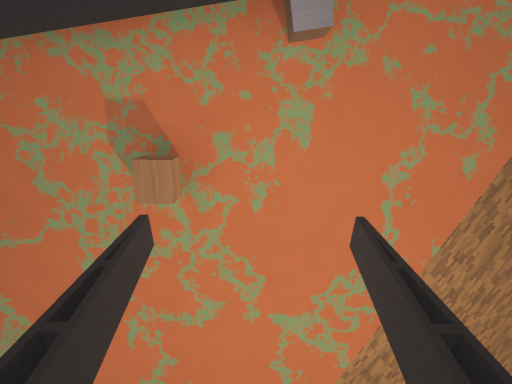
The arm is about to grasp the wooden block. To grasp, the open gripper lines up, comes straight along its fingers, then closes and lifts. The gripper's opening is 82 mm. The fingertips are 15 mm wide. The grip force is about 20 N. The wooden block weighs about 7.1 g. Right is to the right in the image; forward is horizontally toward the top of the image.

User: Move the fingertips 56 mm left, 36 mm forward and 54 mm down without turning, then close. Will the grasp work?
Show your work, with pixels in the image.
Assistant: Open fingertips: [80, 134] and [226, 136]
Their height above the table: 20 mm
Way in: clear.
Between the pads: nothing. They close 6 mm to the side of it.
Answer: No.

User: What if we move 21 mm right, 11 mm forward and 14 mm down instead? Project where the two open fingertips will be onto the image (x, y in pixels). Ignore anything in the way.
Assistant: [207, 195] and [391, 197]

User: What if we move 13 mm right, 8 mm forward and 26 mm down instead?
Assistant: [195, 194] and [363, 195]

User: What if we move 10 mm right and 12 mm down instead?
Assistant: [183, 220] and [366, 222]

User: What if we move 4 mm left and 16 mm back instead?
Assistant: [144, 265] and [339, 266]
